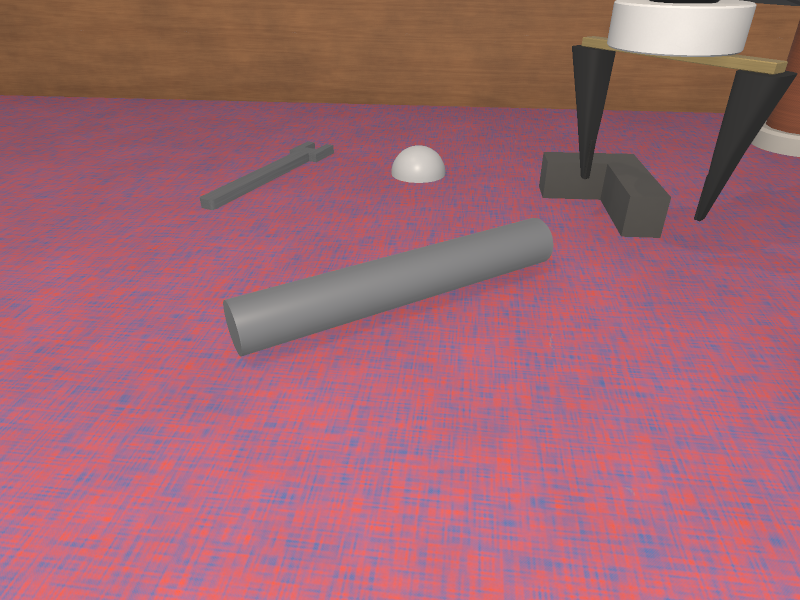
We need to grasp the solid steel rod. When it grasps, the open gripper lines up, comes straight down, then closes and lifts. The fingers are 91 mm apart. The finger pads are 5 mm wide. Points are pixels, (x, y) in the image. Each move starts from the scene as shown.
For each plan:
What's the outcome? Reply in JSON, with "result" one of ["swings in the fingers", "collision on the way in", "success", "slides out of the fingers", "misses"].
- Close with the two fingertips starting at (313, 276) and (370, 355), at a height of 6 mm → {"result": "swings in the fingers"}
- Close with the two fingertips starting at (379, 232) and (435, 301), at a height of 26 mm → {"result": "slides out of the fingers"}
